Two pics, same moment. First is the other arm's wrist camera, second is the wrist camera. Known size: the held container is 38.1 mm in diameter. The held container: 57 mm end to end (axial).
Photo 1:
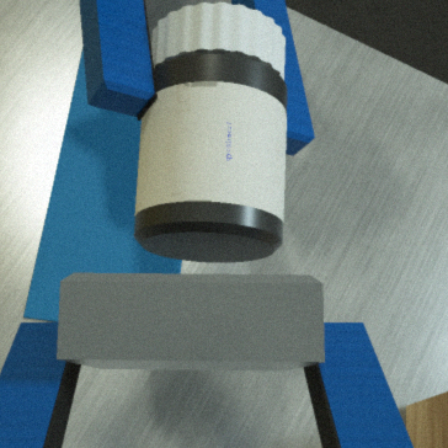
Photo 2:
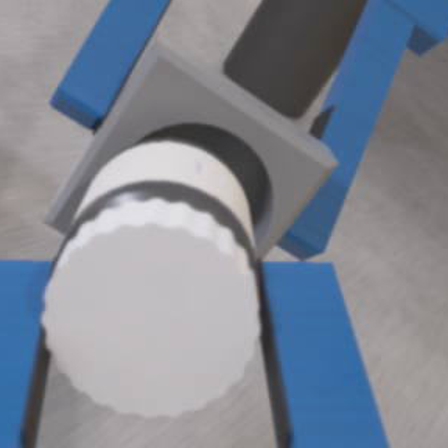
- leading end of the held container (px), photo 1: (207, 249)
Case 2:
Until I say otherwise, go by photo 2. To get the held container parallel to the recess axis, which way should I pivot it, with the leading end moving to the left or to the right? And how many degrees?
left, 2 degrees
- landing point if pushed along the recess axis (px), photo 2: (167, 199)
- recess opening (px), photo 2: (190, 204)
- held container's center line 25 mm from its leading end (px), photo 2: (160, 255)
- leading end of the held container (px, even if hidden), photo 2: (166, 215)
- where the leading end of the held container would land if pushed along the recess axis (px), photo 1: (207, 295)
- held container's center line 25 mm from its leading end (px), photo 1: (212, 156)
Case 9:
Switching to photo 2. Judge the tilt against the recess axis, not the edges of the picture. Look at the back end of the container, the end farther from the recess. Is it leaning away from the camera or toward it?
Toward it
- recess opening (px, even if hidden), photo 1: (185, 293)
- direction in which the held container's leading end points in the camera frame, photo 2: [0.06, -0.37, 0.93]
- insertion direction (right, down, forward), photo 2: [0.03, -0.40, 0.91]
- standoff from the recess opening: 12 mm
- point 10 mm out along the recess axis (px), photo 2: (190, 218)
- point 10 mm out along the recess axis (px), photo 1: (185, 254)
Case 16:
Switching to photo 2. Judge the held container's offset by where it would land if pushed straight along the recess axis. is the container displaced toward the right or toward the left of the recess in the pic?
toward the left
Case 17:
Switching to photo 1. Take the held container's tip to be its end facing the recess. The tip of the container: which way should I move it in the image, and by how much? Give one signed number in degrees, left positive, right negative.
-2°
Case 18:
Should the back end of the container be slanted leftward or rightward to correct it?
It should be slanted leftward.
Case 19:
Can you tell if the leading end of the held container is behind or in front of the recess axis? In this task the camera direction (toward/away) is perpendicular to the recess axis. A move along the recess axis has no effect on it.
behind
